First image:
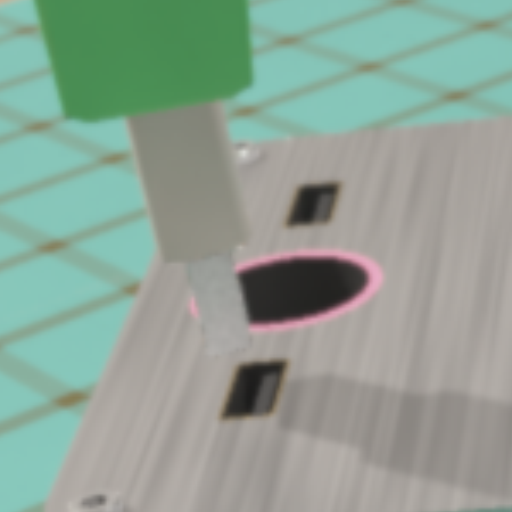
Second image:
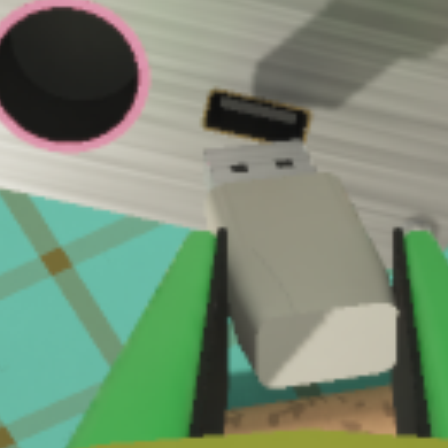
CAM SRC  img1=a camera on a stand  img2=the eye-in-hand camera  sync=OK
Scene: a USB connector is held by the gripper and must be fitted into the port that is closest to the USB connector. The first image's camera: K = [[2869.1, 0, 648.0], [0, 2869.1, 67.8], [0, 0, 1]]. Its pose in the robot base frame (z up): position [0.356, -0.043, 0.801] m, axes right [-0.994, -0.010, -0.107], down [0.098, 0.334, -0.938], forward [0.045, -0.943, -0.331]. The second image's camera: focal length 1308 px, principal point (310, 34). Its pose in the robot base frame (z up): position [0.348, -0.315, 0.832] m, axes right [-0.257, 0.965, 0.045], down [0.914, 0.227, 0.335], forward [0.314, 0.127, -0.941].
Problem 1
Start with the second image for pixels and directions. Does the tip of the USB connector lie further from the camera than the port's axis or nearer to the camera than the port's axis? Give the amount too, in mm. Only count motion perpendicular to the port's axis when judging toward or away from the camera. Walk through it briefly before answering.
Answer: The second image: tip at (252, 160), port at (256, 119)
The first image: tip at (222, 320), port at (255, 389)
Let g be the gap along the axis, d the offset away from the second image's camera, and s the offset to the right in the second image
s ≈ -0.6 mm
In the second image it looks 4.8 mm out along the axis: 0.4 g + 0.92 d = 4.8
In the first image it looks 7.2 mm out along the axis: 0.91 g - 0.02 d - 0.41 s = 7.2
Solving: g = 7.7 mm, d = 1.9 mm
Final answer: further, 1.9 mm
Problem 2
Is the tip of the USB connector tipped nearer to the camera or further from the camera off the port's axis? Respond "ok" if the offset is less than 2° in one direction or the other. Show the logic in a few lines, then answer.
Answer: Tip at (252, 160)
30 mm back along its center line: (311, 302)
If it were straight, that would be at (253, 290)
The difference has a component of 15.8 px further from the camera
At about 8.92 px/mm, that's 15.8 / 8.92 = 1.8 mm
Its rear end leans asin(1.8 / 30) = 3° that way, so its tip points nearer to the camera
Final answer: nearer
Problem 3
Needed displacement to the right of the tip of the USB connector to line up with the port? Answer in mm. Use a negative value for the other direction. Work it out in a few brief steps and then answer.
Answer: Tip at (252, 160), port at (256, 119)
Gap along the axis ≈ 7.7 mm
Pushed straight in, it lands at (252, 133)
Its miss has a component of 4.7 px to the left
Scale that way ≈ 8.04 px/mm
Offset = 4.7 / 8.04 = 0.6 mm
Final answer: +0.6
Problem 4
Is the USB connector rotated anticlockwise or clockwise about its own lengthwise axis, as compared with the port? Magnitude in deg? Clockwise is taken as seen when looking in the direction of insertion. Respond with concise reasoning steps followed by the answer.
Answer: Across its tip, its midline runs from (202, 165) to (301, 154)
Matched to the port, that would run from (204, 153) to (299, 166)
So it's rolled about 15° anticlockwise
Final answer: anticlockwise, 15°
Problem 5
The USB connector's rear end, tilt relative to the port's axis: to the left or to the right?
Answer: right
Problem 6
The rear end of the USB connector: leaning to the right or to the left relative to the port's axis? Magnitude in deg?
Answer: right, 11°
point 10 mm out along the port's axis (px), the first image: (239, 296)
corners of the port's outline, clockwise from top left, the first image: (239, 364), (288, 359), (271, 415), (220, 419)
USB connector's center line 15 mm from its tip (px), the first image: (192, 192)
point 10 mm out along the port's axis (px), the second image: (257, 153)
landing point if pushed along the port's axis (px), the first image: (234, 390)
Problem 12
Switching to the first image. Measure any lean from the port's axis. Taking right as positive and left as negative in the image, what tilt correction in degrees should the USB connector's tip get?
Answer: -3°
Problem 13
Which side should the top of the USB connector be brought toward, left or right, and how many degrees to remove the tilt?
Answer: Right, 3°
